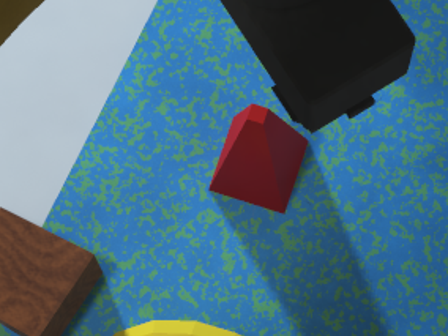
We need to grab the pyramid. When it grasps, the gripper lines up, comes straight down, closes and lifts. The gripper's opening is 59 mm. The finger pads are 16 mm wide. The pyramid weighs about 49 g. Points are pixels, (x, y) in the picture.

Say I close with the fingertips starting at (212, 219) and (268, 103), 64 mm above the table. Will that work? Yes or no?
Yes
